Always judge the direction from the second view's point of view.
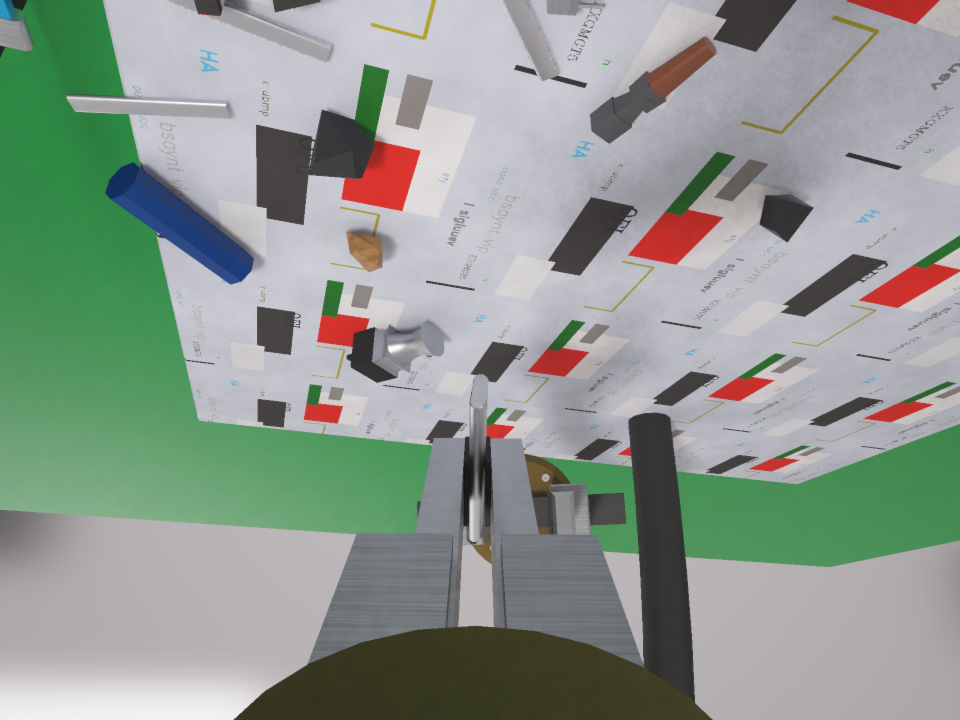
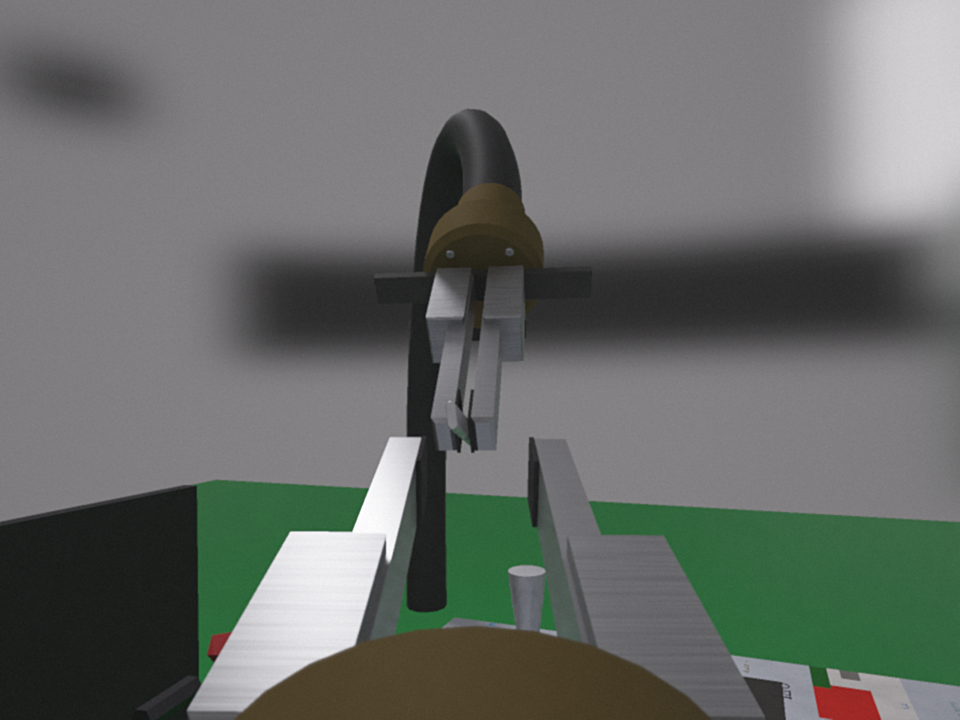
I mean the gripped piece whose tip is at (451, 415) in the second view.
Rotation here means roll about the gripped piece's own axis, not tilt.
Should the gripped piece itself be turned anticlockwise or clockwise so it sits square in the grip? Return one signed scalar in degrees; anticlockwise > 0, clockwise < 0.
-7

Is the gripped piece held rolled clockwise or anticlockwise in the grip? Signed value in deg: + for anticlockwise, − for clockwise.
+7
